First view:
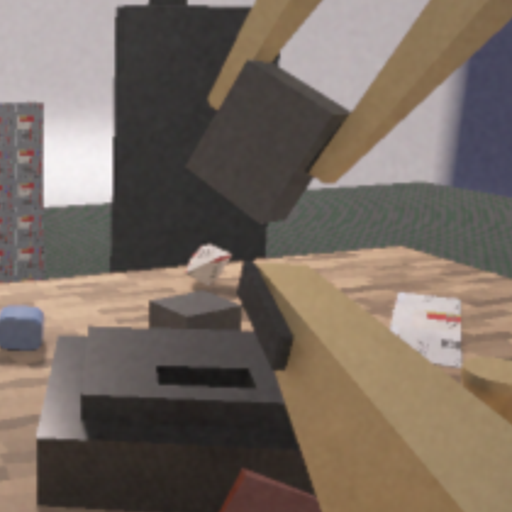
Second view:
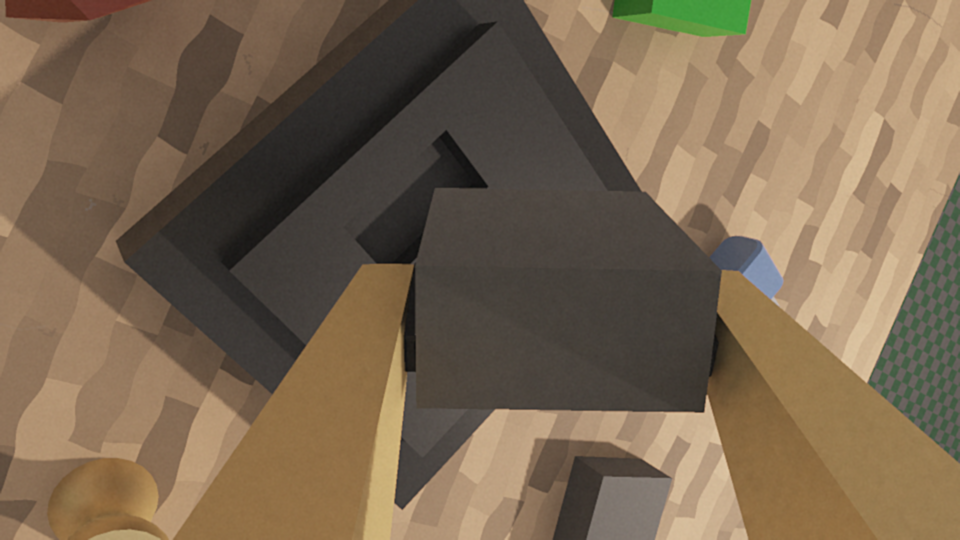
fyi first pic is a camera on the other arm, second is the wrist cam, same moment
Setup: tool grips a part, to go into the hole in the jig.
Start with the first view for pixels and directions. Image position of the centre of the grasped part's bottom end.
[234, 193]
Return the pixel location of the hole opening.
[204, 376]
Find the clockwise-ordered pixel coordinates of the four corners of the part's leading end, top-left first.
[185, 166], [212, 165], [285, 220], [260, 224]
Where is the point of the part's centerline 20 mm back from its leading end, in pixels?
[265, 144]
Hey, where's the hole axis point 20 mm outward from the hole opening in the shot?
[207, 328]
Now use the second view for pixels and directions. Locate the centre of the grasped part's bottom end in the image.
[538, 242]
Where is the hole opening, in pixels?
[419, 205]
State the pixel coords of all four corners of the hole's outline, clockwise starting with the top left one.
[343, 227], [446, 129], [488, 186], [392, 281]
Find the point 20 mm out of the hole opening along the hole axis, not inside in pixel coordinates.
[453, 217]
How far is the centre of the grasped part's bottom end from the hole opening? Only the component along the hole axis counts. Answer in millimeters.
74.8 mm
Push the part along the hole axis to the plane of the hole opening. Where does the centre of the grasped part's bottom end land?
[377, 189]
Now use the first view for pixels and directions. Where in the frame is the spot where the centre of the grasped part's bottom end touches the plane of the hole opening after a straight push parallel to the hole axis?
[222, 388]
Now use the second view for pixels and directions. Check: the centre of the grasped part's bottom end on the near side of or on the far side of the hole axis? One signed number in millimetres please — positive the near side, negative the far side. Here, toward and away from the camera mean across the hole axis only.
12.4
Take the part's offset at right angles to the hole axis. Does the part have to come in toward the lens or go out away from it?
out
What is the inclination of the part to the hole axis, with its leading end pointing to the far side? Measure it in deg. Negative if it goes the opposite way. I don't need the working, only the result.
25
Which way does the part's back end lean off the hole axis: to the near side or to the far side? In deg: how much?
25 degrees to the near side
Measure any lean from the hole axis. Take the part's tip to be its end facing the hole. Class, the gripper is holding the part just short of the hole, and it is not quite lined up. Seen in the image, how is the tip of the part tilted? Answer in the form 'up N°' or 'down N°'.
up 14°
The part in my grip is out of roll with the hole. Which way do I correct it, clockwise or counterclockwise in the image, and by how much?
Counterclockwise, by 39°.
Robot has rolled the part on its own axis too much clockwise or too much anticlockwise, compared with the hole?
clockwise
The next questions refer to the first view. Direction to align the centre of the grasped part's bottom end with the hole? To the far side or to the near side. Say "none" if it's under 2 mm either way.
Far side
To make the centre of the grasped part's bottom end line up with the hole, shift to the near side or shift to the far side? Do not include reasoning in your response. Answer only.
Far side
